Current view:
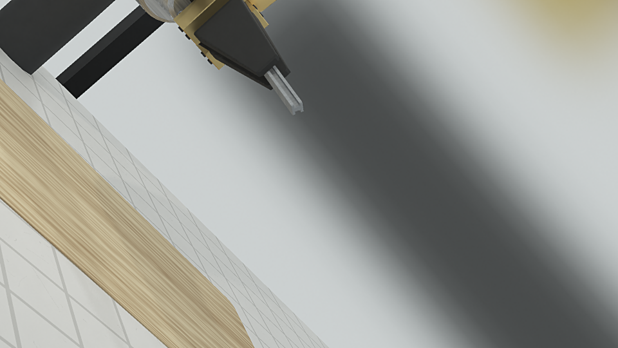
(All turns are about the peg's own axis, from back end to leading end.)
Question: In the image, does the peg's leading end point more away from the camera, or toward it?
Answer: Toward
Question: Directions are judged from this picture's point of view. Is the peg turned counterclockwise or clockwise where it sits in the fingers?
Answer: Clockwise
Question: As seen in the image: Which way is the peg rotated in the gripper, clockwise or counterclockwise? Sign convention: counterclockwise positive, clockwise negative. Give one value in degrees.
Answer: -24.9
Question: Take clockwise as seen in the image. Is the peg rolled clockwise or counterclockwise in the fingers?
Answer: Clockwise
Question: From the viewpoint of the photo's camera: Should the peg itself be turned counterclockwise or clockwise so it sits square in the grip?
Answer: Counterclockwise
